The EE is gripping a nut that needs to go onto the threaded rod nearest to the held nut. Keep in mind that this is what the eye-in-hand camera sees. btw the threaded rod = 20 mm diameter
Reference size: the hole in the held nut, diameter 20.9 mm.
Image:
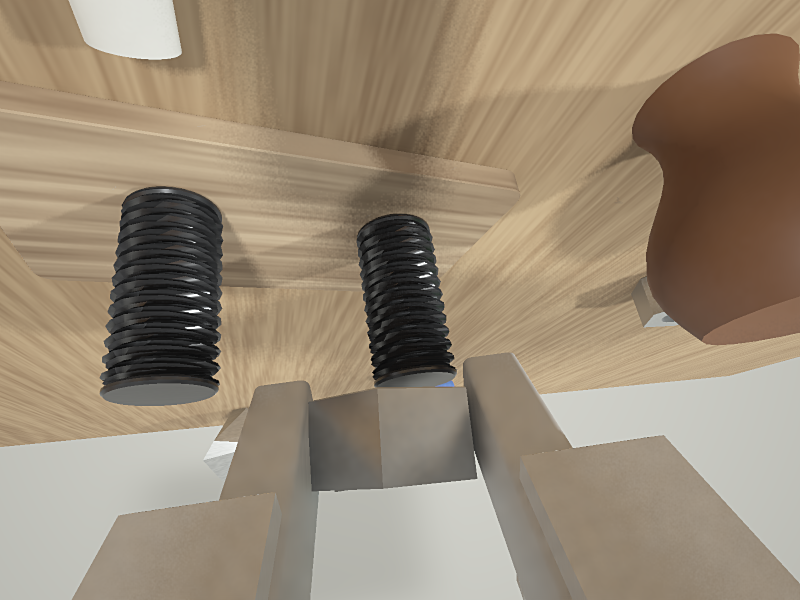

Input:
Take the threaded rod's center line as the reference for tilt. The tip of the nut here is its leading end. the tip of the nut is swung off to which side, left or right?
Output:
right
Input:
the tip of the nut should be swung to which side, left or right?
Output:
left
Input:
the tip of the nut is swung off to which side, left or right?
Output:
right
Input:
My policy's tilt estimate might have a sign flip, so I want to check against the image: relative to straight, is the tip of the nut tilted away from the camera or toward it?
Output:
The tip is tilted toward the camera.
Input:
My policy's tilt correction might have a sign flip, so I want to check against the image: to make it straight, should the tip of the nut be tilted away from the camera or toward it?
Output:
The tip should be tilted away from the camera.
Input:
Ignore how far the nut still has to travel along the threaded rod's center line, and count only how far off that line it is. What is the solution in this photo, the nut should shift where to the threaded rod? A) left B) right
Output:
B
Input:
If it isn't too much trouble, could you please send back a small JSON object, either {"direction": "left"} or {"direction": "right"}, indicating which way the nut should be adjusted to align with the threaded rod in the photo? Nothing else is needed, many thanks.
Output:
{"direction": "right"}
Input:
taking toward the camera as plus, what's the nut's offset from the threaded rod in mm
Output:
+2.9 mm
